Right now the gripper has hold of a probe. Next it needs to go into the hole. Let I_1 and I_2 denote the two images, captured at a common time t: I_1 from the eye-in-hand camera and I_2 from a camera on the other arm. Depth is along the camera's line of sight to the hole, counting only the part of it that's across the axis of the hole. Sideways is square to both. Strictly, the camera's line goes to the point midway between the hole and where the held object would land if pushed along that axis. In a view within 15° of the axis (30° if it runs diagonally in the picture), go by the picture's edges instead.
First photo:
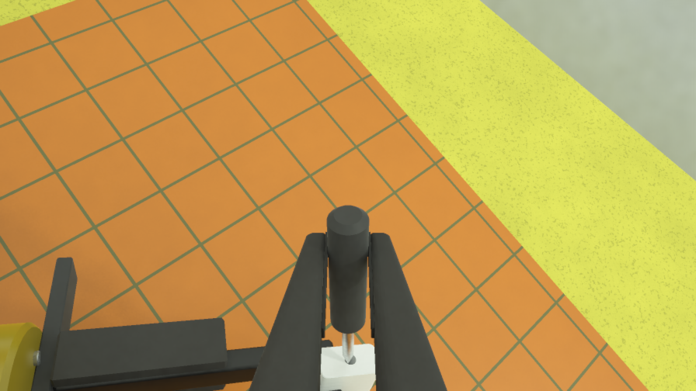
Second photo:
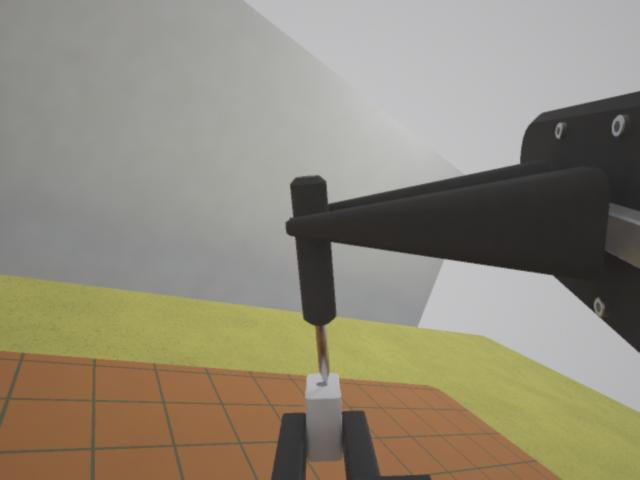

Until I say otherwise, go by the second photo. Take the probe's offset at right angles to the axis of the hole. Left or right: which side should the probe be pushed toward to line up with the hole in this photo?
left
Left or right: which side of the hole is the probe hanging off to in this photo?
right
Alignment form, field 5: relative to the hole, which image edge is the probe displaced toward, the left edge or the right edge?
Right edge
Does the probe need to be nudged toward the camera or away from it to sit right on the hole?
Away from it
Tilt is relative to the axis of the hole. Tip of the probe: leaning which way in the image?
Right
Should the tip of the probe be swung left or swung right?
It should be swung left.
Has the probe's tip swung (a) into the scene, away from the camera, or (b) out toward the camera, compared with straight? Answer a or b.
a
